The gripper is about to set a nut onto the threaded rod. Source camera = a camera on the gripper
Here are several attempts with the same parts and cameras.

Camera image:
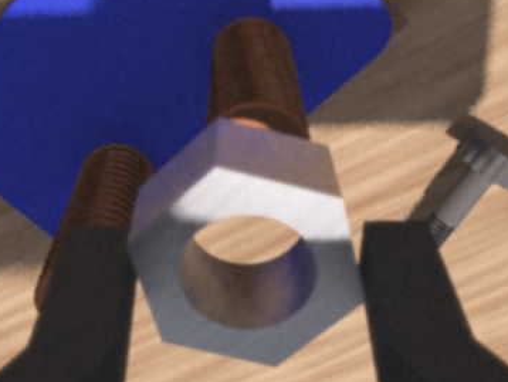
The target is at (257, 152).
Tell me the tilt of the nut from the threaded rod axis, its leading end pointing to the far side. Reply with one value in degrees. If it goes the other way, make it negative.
0
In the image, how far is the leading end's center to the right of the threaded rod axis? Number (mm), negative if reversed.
-2
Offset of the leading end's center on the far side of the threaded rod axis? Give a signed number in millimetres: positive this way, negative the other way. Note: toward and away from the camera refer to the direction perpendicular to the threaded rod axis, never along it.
5
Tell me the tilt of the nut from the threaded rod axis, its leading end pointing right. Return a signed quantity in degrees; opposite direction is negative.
0

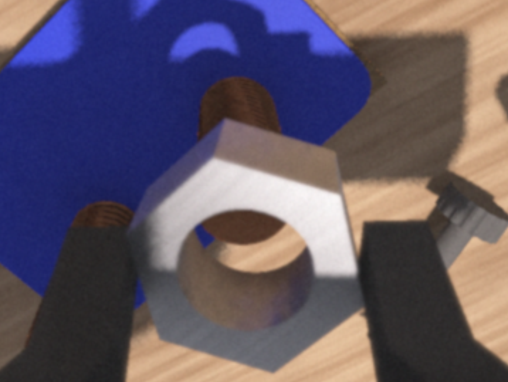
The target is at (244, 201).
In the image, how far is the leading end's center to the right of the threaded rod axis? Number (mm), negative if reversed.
1
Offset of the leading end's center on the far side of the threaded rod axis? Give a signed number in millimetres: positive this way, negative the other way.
-3
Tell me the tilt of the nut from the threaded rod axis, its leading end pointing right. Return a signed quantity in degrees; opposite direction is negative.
6

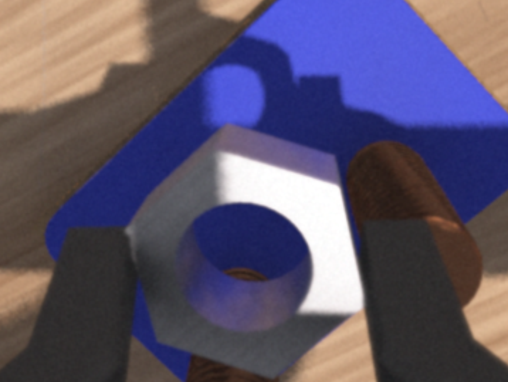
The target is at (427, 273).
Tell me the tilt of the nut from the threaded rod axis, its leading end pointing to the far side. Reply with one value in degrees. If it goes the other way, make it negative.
1
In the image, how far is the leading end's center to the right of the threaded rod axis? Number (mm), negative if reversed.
-28
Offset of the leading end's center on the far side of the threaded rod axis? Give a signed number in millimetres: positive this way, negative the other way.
-15
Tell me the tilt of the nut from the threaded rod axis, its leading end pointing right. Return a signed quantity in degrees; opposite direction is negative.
2

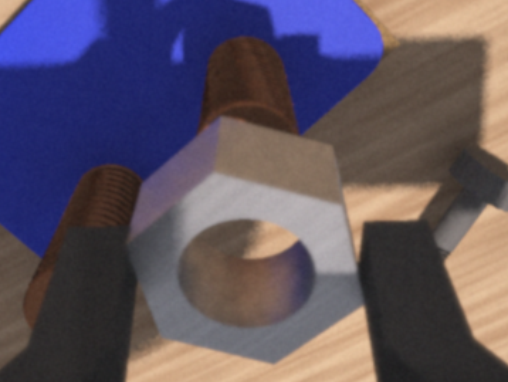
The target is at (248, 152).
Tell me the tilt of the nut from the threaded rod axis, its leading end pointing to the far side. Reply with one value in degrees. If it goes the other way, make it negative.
-8
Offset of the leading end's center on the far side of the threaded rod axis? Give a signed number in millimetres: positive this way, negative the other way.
5
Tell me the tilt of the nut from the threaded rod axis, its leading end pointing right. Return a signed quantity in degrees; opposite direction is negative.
2

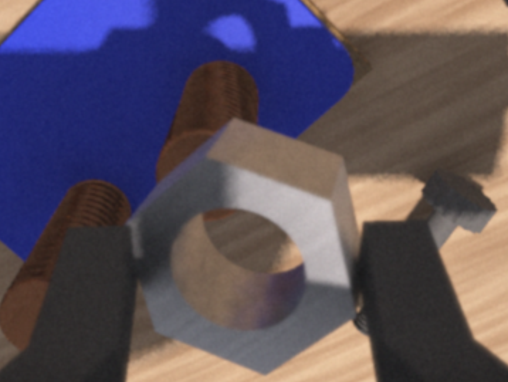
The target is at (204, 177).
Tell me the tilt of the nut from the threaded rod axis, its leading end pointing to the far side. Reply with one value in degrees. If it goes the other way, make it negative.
-1
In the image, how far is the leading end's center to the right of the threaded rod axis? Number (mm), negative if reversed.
11
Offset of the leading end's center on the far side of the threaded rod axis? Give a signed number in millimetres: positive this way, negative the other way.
-2
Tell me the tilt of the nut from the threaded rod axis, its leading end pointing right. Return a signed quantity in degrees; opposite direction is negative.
11

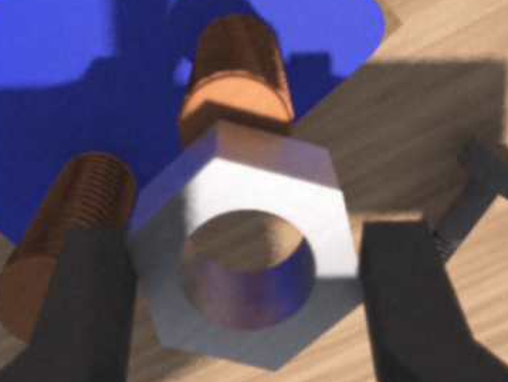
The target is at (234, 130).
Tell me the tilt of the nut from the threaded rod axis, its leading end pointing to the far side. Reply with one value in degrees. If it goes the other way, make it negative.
0
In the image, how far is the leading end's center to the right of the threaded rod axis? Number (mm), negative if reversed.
2
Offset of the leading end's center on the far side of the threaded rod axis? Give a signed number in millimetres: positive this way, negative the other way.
15
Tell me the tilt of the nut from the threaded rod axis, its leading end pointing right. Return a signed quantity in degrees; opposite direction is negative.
-1

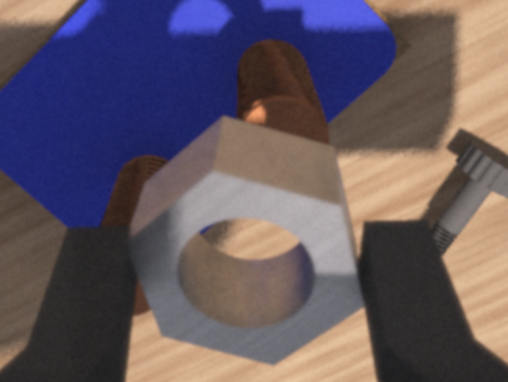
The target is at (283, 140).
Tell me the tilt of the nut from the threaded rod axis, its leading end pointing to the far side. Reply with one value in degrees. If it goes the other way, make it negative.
-8
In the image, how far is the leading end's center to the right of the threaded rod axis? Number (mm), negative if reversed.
-7
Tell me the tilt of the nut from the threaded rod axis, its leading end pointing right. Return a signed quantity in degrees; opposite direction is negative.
5

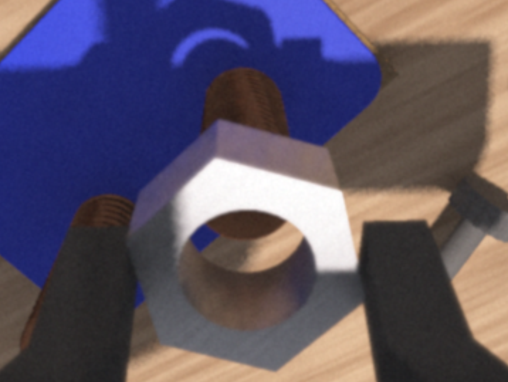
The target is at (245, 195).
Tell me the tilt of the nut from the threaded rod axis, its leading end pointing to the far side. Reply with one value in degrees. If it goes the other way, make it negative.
0
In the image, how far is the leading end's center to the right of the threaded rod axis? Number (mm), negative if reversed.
0
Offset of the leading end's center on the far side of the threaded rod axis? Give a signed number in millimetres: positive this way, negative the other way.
0
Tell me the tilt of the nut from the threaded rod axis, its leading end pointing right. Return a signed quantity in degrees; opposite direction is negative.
0
